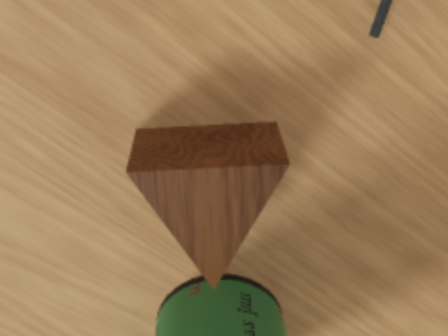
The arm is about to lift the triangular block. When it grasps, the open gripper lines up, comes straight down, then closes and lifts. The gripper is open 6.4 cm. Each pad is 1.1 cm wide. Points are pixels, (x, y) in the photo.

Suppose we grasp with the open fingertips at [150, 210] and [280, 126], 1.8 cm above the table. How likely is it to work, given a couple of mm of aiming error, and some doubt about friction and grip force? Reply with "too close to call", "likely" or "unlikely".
likely
